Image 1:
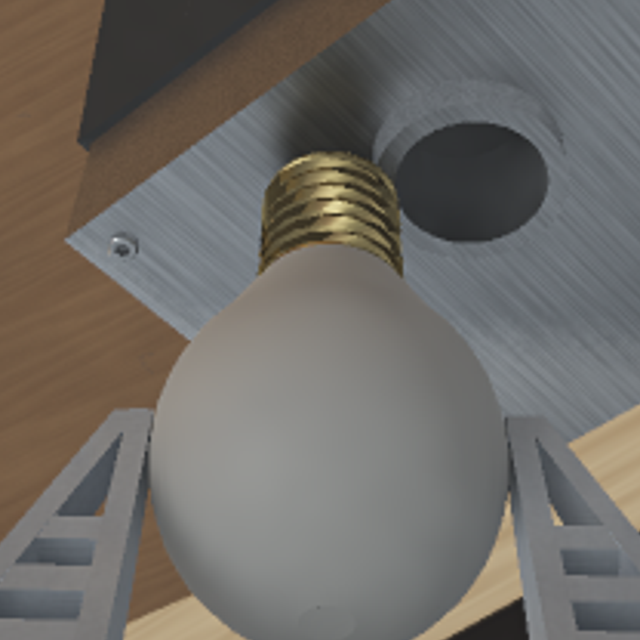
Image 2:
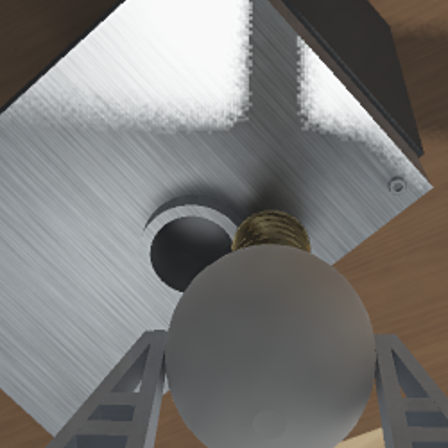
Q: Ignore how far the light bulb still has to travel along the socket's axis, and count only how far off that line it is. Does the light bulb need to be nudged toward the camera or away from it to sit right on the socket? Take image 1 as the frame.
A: Toward it

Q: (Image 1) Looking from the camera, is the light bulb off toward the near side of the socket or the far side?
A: Far side

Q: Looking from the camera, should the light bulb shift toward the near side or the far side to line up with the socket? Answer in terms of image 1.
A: Near side

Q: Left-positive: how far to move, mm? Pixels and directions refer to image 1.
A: -17.1 mm
